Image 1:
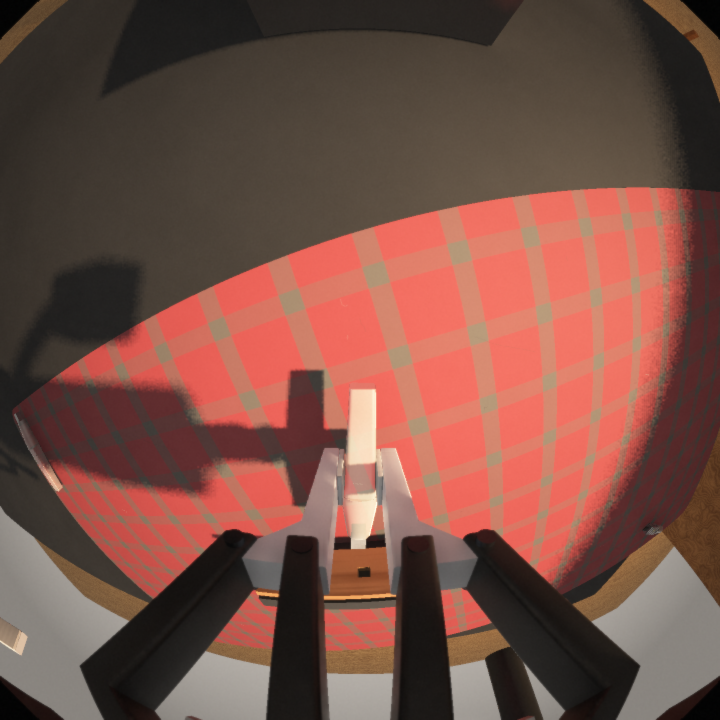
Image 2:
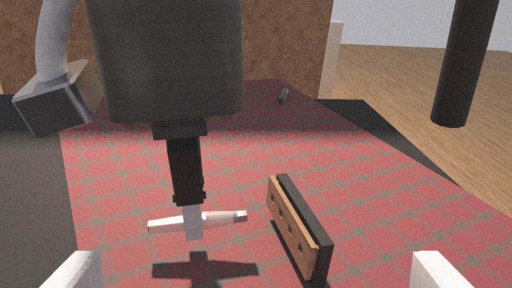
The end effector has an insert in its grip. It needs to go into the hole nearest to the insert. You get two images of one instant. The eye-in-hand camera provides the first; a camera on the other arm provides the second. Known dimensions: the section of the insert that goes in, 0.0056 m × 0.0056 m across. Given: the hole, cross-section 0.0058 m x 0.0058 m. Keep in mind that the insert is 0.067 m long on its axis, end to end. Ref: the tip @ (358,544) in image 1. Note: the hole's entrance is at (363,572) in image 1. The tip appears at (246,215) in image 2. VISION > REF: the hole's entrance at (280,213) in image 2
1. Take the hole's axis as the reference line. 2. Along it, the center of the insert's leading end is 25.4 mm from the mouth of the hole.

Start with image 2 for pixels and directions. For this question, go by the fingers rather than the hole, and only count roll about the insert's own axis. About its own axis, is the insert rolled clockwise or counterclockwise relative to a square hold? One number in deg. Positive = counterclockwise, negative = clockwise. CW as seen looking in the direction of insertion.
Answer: 0
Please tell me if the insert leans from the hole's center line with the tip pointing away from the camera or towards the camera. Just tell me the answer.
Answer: Towards
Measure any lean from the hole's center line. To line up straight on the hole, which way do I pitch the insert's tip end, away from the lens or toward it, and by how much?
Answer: Away from the lens, 8°
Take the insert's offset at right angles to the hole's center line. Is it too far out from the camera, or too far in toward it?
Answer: Too far in toward the camera, 1 mm.
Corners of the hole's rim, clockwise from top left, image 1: (357,567), (370,566), (370,576), (357,577)
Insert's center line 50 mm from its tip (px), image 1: (361,437)
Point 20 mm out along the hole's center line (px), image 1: (359,548)
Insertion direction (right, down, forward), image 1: [0.10, 0.94, 0.31]
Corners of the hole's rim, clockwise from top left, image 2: (279,207), (282,212), (281,218), (278,213)
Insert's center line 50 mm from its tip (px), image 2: (174,224)
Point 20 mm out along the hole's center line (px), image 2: (254,216)
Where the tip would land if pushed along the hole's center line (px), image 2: (280,211)
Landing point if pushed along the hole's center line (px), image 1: (364,574)
